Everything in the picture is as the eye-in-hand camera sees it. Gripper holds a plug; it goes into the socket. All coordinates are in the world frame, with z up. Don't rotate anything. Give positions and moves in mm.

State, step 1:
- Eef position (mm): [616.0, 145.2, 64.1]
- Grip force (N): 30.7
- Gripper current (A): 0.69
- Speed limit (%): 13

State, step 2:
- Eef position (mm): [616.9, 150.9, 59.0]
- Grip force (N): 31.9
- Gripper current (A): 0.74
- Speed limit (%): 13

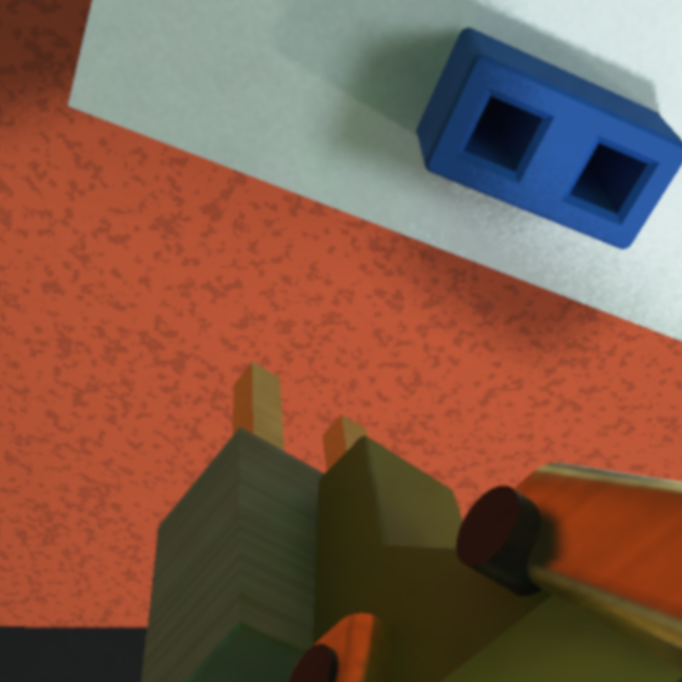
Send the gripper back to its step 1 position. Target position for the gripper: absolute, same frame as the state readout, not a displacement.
[616.0, 145.2, 64.1]
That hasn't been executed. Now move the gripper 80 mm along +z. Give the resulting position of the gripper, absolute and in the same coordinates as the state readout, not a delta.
[616.9, 150.9, 139.0]
